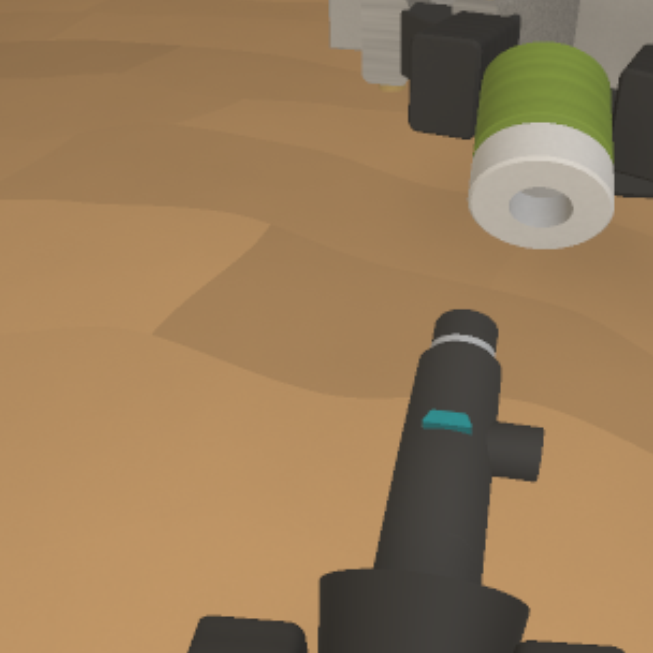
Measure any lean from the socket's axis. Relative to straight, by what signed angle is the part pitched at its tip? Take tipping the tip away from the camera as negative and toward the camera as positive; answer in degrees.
-3°
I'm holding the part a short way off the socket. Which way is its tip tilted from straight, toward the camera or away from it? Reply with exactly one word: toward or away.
away
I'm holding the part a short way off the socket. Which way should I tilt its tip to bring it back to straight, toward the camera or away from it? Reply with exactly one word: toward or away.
toward
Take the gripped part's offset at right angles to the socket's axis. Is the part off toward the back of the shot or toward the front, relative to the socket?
Toward the front
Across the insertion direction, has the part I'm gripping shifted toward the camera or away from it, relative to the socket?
It has shifted toward the camera.
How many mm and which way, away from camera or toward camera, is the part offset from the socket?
1.3 mm toward the camera.
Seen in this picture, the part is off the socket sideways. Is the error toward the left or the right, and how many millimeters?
Toward the left, 6.9 mm
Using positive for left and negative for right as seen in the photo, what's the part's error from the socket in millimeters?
+6.9 mm
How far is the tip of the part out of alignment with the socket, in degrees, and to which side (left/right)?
3 degrees, right
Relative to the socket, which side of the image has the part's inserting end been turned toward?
Right
